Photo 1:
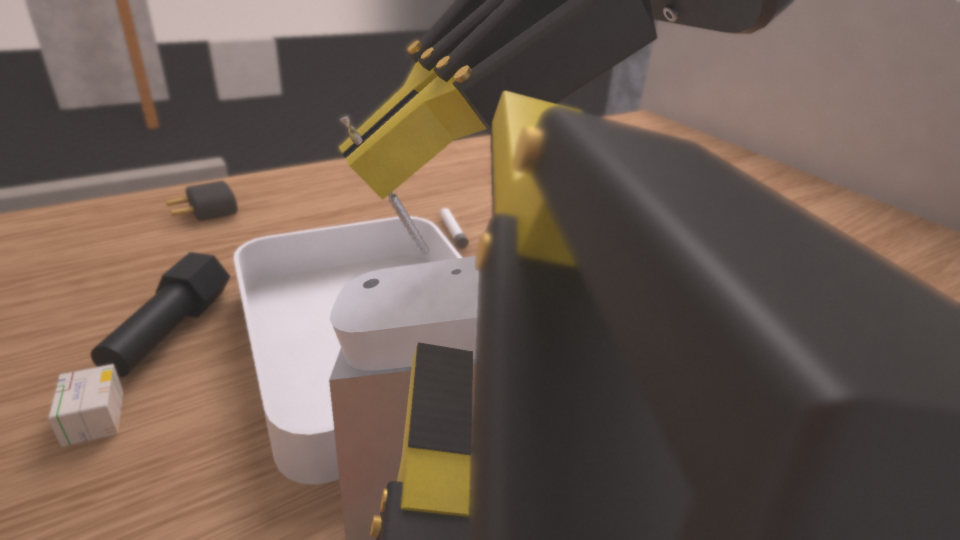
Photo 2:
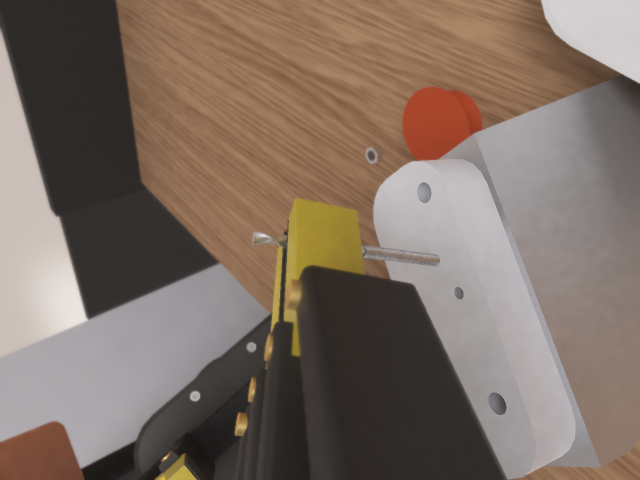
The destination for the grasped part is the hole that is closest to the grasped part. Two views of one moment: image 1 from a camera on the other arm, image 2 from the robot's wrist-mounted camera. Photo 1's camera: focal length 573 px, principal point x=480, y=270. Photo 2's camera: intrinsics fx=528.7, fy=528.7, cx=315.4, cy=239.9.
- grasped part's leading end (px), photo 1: x=425, y=252
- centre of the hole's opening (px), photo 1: x=456, y=271
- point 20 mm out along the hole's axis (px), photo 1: x=443, y=217
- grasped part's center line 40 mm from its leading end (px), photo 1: x=360, y=144
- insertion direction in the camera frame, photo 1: [0.18, 0.83, 0.52]
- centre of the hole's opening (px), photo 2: x=458, y=293
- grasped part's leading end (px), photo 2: x=437, y=260
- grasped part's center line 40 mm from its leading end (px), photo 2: x=290, y=242
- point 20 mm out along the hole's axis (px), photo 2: x=399, y=307
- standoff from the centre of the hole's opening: 7 mm
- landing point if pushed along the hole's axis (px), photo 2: x=456, y=256
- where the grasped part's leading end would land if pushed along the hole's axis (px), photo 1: x=430, y=269
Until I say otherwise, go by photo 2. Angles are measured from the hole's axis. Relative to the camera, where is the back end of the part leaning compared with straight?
Away from the camera
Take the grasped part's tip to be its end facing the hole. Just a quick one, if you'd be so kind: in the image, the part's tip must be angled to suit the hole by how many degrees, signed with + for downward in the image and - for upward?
-15°
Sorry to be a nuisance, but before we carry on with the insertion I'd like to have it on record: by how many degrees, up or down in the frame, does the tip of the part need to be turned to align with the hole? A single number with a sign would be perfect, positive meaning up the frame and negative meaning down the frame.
+15°
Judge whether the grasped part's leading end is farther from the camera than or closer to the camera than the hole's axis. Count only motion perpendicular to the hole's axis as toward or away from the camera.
closer
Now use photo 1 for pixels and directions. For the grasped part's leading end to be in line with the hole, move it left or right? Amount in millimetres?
right, 8 mm
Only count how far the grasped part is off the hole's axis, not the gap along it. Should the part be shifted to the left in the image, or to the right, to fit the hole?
It should be shifted to the right.
